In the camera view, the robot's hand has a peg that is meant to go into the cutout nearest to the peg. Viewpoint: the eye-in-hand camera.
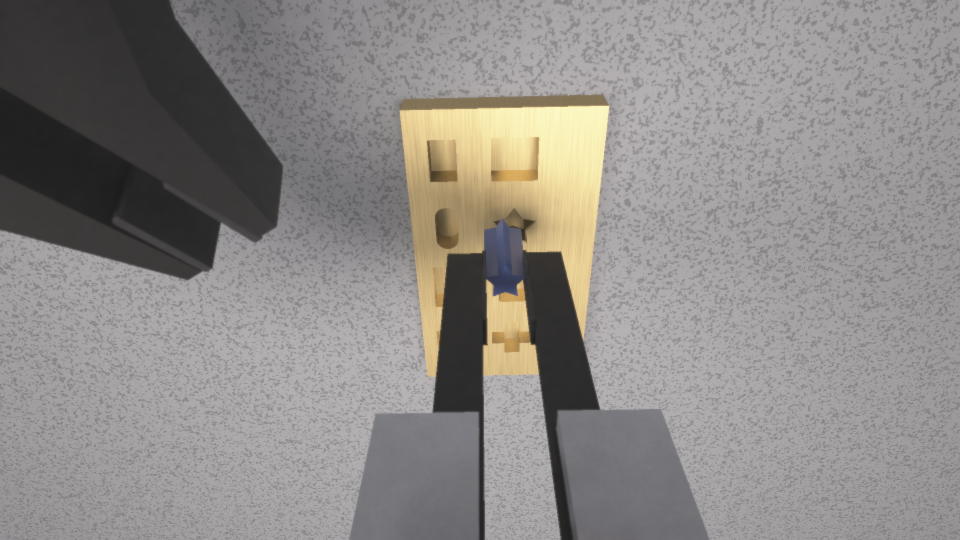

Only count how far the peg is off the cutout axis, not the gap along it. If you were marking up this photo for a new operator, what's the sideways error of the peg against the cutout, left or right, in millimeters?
Left, 4.3 mm
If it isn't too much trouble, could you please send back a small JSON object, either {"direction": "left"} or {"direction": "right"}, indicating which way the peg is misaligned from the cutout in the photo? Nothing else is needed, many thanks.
{"direction": "left"}
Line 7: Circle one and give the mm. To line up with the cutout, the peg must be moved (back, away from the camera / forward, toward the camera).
Back, away from the camera, 3.5 mm
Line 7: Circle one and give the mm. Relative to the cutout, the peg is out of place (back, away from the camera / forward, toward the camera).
Forward, toward the camera, 3.5 mm
